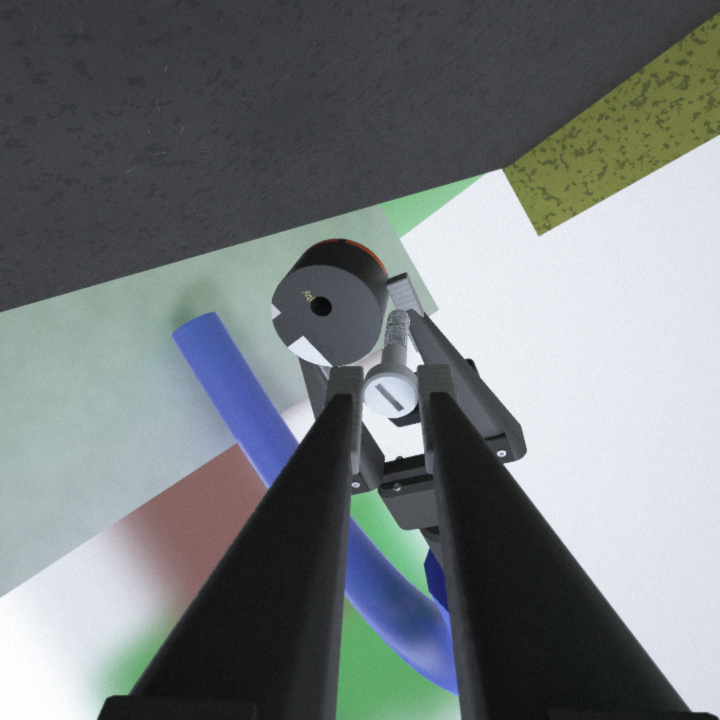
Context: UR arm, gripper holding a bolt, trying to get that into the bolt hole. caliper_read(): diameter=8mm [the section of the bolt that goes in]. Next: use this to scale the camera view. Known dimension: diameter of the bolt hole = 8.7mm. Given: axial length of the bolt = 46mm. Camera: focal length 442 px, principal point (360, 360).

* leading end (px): (398, 319)
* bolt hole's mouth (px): (321, 306)
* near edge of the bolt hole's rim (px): (324, 297)
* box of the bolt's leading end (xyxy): [387, 309, 409, 328]
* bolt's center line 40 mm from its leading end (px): (391, 385)
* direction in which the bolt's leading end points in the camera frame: [0.12, -0.54, 0.84]
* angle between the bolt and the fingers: 5°
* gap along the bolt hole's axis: 11 mm
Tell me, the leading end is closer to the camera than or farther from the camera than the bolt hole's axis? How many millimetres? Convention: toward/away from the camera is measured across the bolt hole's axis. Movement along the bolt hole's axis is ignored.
closer, 12 mm
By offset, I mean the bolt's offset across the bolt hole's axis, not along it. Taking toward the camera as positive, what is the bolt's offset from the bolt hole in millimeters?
12 mm
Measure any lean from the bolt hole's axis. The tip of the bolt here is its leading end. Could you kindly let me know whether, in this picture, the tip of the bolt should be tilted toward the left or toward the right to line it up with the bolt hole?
The tip should be tilted toward the right.
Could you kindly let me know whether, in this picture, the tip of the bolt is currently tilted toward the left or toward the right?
The tip is tilted toward the left.
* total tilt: 2°
